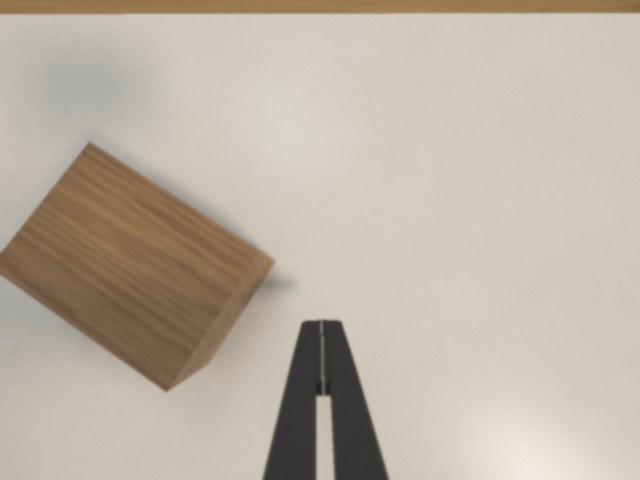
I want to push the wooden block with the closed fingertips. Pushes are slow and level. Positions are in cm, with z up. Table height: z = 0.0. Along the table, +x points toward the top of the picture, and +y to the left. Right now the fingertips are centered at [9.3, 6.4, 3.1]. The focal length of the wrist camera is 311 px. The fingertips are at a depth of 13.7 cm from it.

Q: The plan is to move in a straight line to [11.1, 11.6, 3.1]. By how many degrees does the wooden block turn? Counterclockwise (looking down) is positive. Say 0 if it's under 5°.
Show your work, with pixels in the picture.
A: The push goes from [321, 325] to [205, 281].
In the picture, it goes mostly left.
The center of mass is at [154, 263]. Projected to the push's height, it's at [144, 261].
The push's line passes through the center of mass.
Pushing left, through the center of mass, slides it with almost no turn.
Answer: 0
